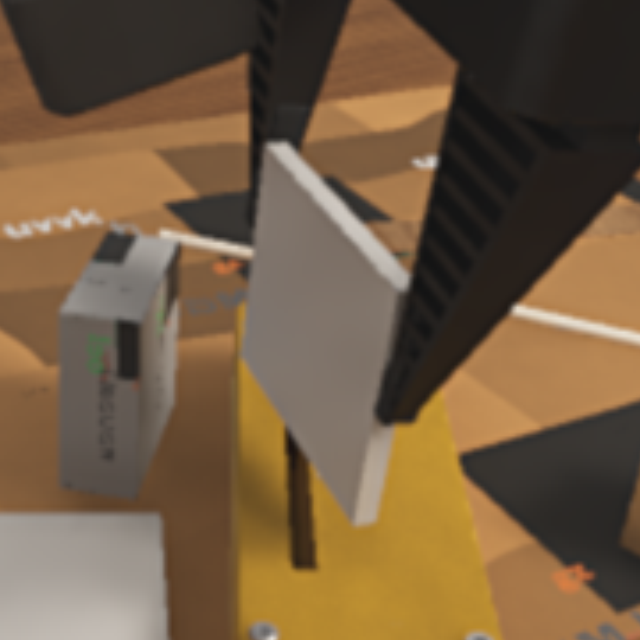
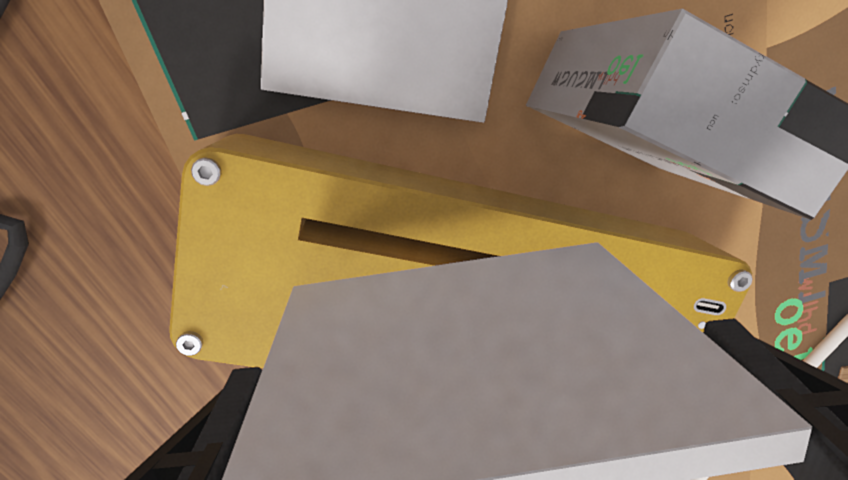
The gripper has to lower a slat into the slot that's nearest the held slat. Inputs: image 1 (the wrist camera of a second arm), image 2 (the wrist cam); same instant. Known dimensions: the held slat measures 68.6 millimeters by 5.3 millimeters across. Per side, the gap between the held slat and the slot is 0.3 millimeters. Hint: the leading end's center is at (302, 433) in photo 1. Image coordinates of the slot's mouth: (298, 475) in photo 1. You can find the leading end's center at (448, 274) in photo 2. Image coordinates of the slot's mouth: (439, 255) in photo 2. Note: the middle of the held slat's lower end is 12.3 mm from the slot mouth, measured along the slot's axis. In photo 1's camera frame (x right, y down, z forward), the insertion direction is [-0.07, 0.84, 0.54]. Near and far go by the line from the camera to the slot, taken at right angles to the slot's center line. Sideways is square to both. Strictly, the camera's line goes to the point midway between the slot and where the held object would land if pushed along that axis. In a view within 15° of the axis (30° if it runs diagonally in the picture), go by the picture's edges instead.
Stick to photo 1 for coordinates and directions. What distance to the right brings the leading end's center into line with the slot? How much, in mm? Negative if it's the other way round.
0.3

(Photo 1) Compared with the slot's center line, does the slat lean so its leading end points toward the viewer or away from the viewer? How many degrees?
1° away

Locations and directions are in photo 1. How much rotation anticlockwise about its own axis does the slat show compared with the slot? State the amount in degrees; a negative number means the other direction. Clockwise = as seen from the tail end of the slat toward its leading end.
21

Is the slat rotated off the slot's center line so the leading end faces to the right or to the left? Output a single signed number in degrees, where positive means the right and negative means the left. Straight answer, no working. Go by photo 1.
-2

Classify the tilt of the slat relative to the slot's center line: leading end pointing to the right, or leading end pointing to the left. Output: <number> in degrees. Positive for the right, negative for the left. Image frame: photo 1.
-2
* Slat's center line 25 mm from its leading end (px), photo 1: (316, 342)
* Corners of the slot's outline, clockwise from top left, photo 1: (282, 396), (304, 397), (317, 570), (291, 569)
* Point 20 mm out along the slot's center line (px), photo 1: (306, 405)
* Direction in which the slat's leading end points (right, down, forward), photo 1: [-0.10, 0.83, 0.55]
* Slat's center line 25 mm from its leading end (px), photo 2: (466, 334)
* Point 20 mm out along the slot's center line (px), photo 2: (453, 290)
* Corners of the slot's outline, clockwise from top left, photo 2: (301, 217), (570, 269), (562, 289), (297, 240)
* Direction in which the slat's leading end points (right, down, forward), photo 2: [-0.08, -0.37, 0.92]
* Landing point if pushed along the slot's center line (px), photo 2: (440, 254)
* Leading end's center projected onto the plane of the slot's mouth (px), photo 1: (297, 475)
